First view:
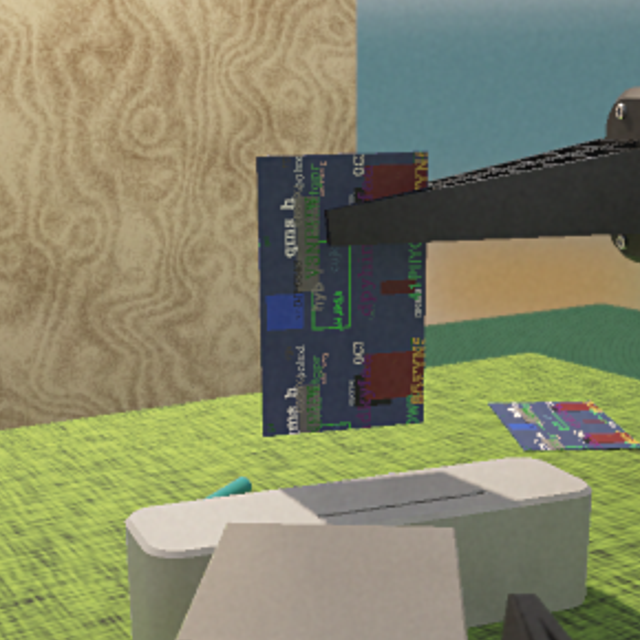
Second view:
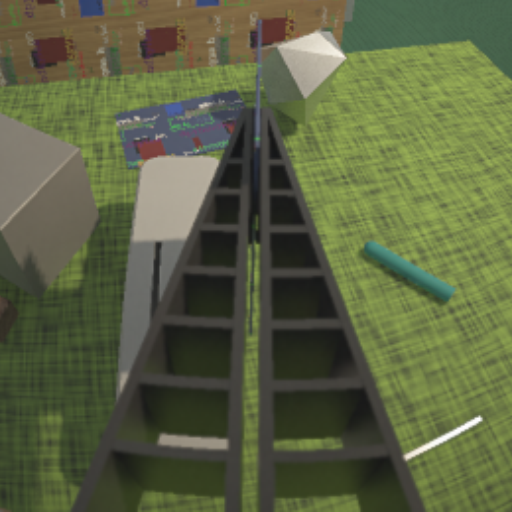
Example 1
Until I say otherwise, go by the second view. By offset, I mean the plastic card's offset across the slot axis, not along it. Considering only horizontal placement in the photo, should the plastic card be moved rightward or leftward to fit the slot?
It should be moved leftward.

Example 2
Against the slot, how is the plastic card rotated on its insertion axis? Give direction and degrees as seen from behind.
Clockwise 5°

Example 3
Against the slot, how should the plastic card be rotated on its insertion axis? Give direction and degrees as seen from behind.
Anticlockwise 5°
